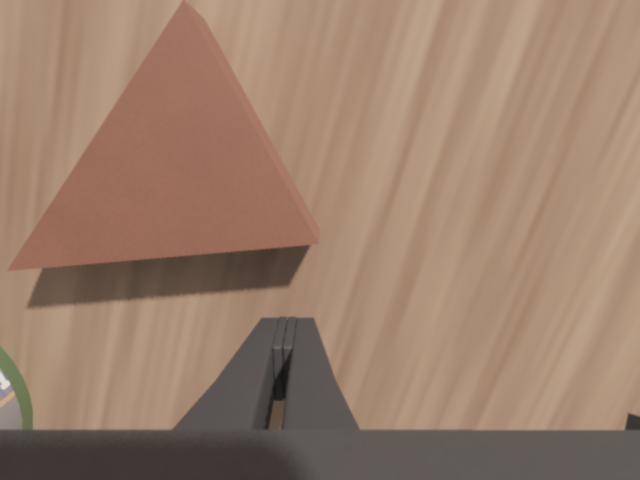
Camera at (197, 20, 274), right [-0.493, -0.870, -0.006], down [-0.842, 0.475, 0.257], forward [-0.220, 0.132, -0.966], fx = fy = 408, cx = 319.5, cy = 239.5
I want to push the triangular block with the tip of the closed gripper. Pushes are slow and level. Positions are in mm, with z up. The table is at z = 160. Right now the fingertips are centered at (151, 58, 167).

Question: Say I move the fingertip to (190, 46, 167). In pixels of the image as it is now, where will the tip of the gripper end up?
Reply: (252, 204)

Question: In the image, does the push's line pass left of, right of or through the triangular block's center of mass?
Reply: Right of it

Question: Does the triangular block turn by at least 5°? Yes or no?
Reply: Yes
